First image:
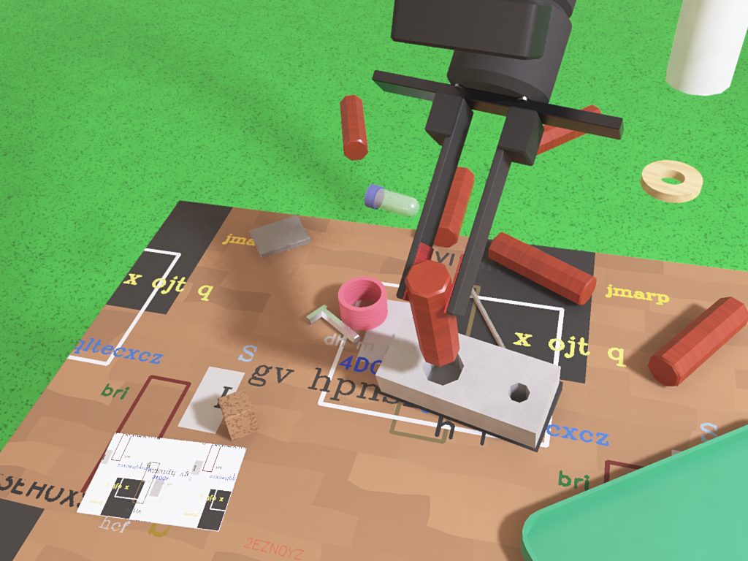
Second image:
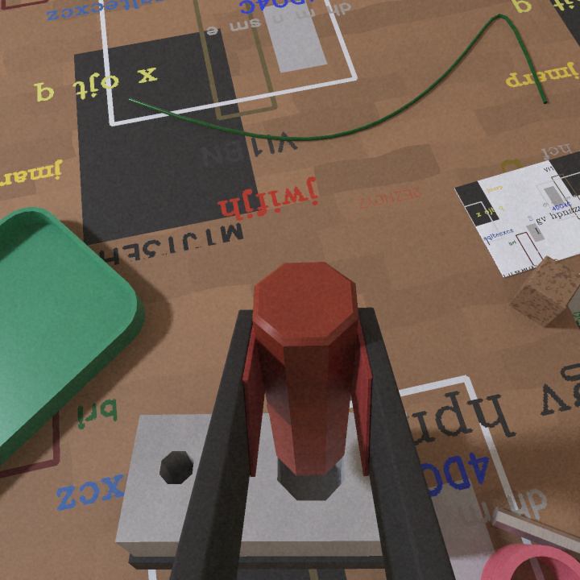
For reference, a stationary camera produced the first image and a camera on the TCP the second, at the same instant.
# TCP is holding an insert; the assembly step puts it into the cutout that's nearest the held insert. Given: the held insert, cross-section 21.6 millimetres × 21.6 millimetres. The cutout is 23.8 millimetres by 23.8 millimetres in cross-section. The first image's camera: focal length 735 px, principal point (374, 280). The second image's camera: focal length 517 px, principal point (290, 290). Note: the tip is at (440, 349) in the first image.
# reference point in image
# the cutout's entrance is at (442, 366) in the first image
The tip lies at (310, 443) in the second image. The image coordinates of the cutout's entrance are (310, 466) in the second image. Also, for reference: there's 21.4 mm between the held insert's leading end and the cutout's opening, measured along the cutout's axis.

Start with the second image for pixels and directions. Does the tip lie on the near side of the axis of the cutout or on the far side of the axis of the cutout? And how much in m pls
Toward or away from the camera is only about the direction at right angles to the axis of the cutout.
0.0000 m
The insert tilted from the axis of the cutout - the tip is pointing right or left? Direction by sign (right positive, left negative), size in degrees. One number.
0
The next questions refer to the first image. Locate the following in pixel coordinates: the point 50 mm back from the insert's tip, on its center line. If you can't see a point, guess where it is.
(432, 306)
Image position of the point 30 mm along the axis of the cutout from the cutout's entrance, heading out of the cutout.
(438, 342)
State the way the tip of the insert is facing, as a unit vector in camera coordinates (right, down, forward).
[0.15, 0.54, 0.83]
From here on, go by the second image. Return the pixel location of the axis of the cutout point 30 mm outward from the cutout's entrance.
(310, 432)
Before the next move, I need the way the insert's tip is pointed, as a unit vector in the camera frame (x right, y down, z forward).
[0.04, 0.62, 0.79]
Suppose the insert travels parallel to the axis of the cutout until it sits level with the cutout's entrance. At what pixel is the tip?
(310, 466)
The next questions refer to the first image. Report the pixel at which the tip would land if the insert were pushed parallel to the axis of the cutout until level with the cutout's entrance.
(443, 366)
